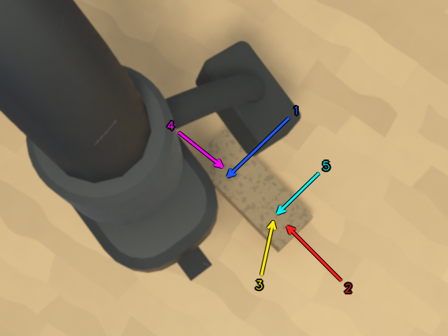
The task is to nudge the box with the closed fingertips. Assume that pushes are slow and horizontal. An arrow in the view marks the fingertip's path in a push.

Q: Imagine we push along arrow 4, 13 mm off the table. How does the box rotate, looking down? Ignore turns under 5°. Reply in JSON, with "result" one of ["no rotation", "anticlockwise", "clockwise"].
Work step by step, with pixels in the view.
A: The push goes from (179, 132) to (221, 166).
In the view, it goes mostly right.
The center of mass is at (251, 190).
The push's line passes through the center of mass.
Pushing right, through the center of mass, slides it with almost no turn.
Answer: {"result": "no rotation"}
